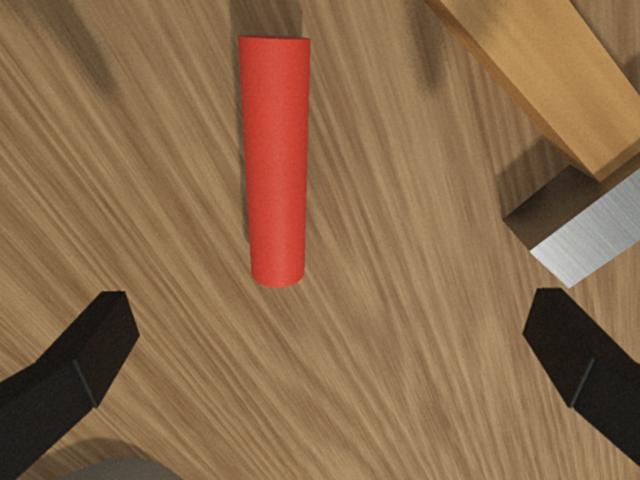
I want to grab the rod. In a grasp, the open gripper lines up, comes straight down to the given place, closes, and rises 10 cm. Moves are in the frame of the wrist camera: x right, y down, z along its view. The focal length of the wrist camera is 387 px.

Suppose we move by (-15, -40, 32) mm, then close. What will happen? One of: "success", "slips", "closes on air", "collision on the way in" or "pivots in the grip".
slips
